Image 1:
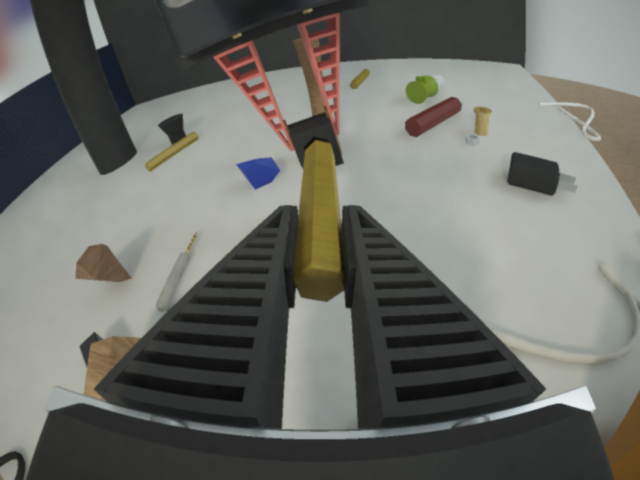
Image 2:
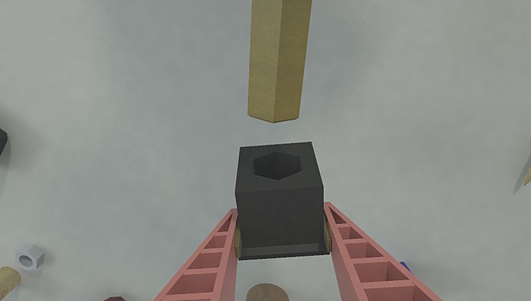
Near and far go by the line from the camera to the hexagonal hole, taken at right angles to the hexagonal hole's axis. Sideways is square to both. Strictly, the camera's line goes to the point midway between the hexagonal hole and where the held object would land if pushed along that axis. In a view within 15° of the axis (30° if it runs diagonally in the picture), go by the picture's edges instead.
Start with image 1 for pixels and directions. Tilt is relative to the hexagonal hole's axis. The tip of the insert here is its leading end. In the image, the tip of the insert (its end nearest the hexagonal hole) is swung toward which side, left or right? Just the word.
right
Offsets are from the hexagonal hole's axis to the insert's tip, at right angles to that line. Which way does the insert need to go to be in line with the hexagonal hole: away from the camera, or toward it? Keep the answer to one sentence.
It needs to go away from the camera.
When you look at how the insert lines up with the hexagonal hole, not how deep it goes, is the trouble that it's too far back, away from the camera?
No
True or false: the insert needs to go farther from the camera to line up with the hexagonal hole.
True
